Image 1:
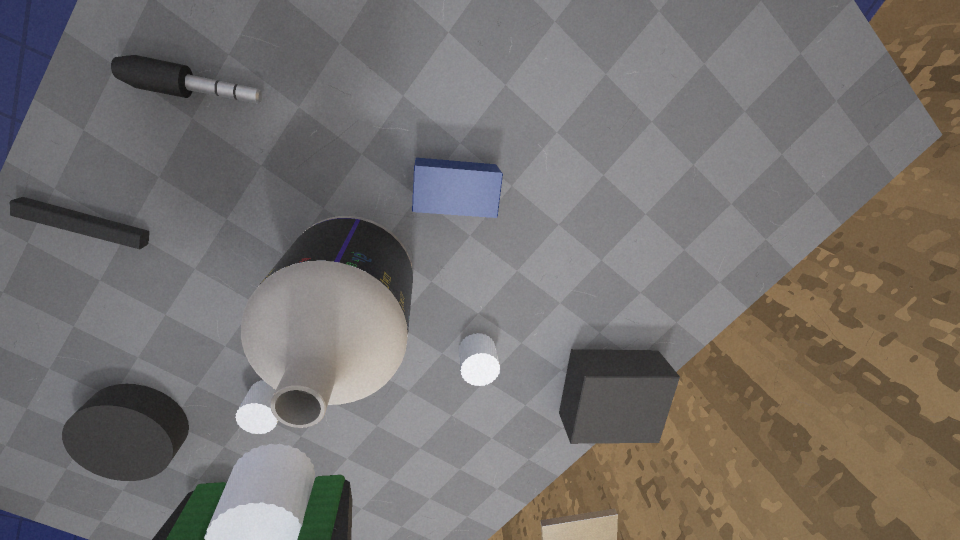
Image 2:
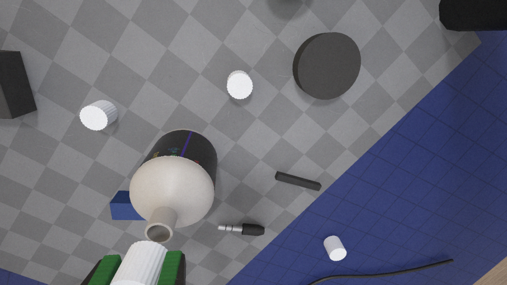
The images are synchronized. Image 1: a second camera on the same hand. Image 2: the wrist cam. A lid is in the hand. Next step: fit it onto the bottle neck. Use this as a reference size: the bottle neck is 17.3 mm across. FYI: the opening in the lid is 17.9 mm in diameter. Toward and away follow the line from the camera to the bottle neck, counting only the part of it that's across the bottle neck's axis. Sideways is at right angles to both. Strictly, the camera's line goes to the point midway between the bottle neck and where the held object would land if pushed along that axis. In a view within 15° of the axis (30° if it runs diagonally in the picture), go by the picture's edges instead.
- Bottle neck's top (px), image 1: (298, 407)
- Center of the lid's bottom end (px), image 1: (274, 476)
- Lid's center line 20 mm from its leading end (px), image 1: (255, 537)
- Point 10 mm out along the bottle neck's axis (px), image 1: (288, 430)
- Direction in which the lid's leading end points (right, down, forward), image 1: [-0.20, -0.31, 0.93]
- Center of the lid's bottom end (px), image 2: (150, 254)
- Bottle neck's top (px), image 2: (158, 233)
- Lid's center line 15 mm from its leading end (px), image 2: (137, 281)
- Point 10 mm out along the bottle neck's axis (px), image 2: (154, 246)
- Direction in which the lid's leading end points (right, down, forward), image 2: [0.02, -0.49, 0.87]
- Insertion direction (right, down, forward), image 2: [-0.09, -0.40, 0.91]
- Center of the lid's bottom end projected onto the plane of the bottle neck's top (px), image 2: (160, 226)
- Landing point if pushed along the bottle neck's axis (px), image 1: (294, 423)

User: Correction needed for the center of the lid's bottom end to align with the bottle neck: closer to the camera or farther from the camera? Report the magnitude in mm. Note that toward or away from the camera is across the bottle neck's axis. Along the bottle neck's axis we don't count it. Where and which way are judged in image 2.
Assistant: Farther, 6.5 mm

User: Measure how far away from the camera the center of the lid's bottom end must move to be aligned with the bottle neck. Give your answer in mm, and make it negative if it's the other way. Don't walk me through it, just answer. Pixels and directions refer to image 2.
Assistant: 6.5

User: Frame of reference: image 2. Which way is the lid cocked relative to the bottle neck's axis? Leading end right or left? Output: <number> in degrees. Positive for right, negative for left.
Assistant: 3.8

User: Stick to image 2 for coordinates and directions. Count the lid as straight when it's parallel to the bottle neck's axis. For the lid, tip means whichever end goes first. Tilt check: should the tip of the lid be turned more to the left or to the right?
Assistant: left

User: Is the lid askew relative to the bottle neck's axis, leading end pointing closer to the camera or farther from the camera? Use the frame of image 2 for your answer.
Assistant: Closer

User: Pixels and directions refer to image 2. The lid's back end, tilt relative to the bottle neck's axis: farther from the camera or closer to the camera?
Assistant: Farther
